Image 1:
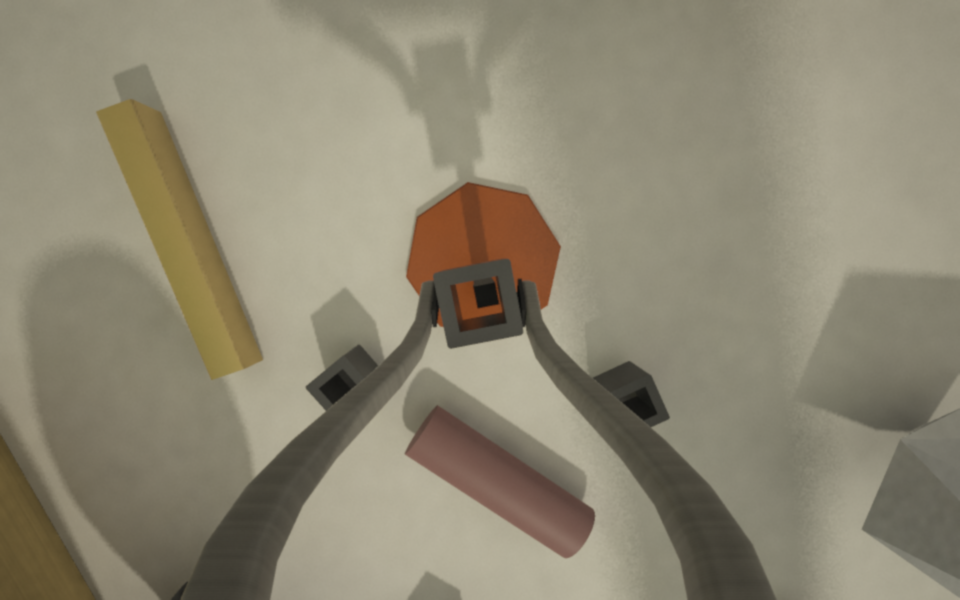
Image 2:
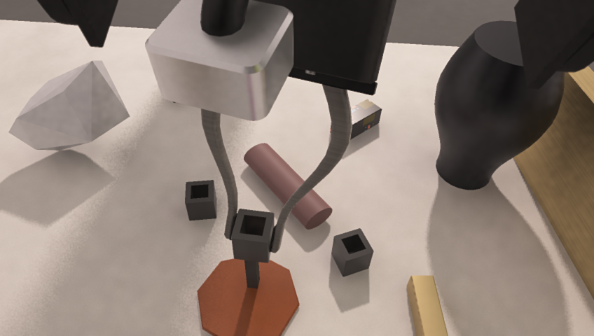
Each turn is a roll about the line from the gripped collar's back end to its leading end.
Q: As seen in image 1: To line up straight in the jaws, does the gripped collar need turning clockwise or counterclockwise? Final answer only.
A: Clockwise
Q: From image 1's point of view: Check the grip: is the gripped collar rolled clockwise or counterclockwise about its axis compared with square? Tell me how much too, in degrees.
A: 11.1° counterclockwise
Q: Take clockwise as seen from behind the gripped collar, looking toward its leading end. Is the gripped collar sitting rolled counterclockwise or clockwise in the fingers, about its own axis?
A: Counterclockwise
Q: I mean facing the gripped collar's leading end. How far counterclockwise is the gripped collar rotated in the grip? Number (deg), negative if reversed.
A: -11.1
